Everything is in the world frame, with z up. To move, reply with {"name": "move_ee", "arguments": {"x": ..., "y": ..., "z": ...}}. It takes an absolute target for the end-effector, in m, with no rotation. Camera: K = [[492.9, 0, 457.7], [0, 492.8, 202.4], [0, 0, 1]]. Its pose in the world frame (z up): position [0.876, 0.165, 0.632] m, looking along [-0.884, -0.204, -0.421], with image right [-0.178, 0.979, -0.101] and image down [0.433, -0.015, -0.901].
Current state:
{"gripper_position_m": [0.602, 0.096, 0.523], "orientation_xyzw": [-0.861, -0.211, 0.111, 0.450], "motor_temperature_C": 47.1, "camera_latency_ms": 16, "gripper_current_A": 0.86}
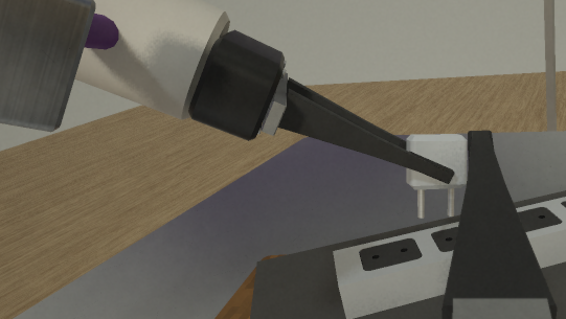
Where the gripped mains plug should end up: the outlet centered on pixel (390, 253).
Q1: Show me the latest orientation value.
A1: [-0.861, -0.211, 0.111, 0.450]
